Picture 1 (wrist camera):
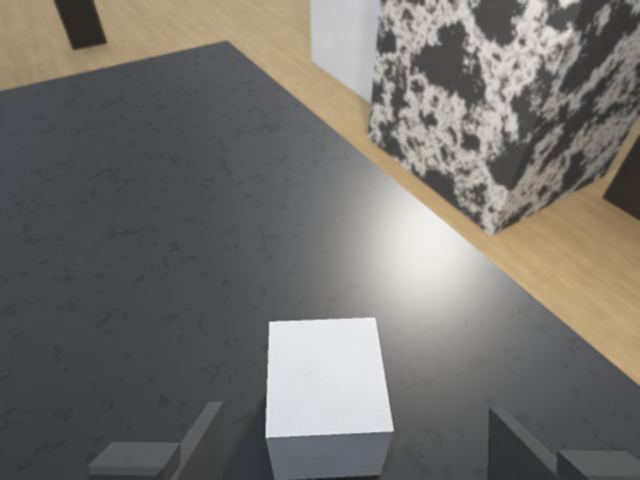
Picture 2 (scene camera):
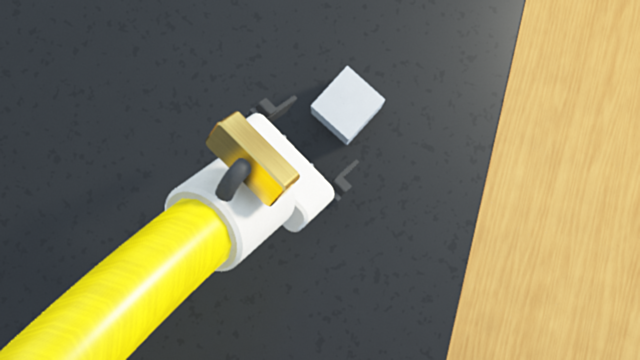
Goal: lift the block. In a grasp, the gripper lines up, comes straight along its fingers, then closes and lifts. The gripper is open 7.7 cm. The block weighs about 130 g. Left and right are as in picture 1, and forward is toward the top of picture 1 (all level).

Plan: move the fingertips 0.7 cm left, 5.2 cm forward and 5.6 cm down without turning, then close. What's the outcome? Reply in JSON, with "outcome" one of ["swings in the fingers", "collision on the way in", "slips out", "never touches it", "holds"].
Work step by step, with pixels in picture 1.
Open fingertips: (242, 370) and (408, 372)
Their height above the table: 4.0 cm
Way in: clear.
The fingers overlap it by 2.9 cm from their tips.
Width at the pads: 5.1 cm
Once gripped, the pads press on it head-on.
Weight: about 130 g
Center of mass: (325, 398)
The pads can hold that.
Answer: {"outcome": "holds"}

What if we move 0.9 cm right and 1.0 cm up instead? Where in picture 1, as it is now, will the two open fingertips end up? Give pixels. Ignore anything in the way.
(250, 425) and (528, 430)

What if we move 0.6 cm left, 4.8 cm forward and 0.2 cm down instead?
(226, 308) and (434, 312)

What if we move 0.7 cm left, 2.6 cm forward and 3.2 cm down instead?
(228, 399) and (428, 403)

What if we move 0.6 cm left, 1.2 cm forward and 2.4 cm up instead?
(194, 359) and (476, 364)

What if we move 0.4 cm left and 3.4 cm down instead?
(225, 475) and (448, 479)

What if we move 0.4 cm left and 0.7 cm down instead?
(213, 446) and (467, 451)

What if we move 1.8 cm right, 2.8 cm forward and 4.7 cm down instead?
(295, 411) and (482, 414)

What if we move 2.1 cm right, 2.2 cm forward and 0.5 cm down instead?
(298, 376) and (529, 379)
